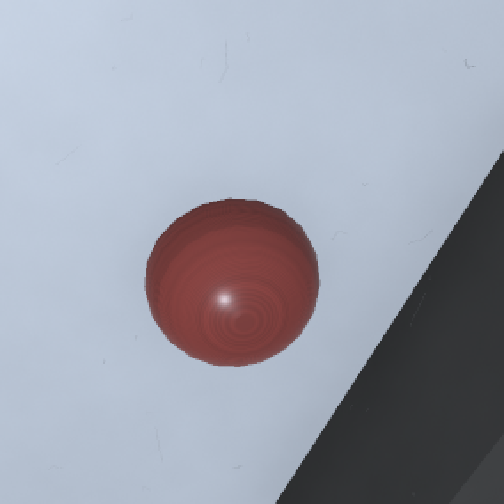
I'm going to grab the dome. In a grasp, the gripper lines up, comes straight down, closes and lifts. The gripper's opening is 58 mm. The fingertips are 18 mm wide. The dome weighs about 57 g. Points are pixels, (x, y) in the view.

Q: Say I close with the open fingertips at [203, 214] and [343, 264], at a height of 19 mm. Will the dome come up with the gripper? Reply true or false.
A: false
